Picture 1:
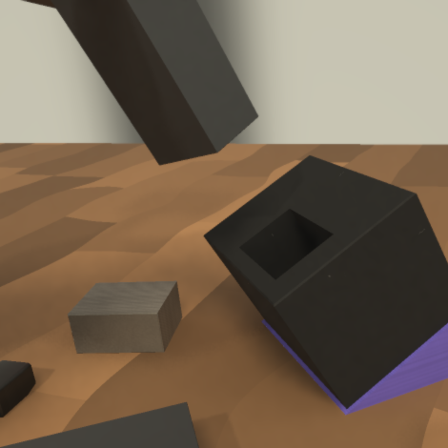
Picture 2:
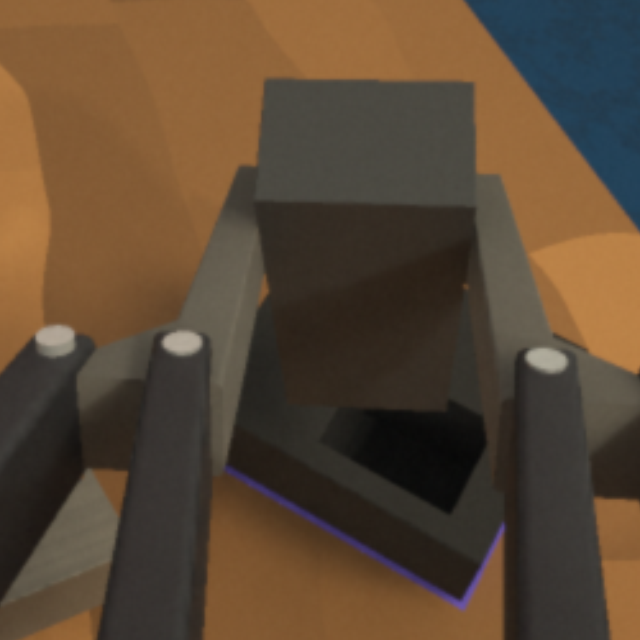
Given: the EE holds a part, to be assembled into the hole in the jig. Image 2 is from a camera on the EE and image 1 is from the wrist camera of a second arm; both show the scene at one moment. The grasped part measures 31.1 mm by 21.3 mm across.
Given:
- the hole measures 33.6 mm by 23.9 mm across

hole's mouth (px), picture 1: [283, 241]
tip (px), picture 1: [207, 141]
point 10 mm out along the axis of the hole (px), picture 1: [269, 219]
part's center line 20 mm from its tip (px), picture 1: [174, 85]
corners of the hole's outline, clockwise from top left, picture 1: [238, 247], [289, 208], [333, 234], [275, 280]
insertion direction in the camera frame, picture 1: [0.47, 0.73, 0.50]
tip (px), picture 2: [367, 358]
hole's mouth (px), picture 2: [407, 433]
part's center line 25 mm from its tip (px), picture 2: [367, 304]
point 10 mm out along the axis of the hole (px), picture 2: [410, 420]
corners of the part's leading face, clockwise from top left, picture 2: [294, 307], [445, 312], [445, 412], [287, 404]
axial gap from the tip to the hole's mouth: 40.2 mm
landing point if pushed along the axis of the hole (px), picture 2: [364, 415]
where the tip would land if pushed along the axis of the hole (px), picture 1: [268, 234]

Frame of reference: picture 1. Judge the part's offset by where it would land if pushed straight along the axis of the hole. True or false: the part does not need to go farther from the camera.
True

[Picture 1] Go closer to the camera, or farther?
Closer.

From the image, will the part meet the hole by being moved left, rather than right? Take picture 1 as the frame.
No

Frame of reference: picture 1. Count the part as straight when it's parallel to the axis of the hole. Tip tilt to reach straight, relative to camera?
3.2° away from the camera.

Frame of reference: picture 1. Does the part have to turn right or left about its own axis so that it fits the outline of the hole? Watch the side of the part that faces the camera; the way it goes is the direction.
left
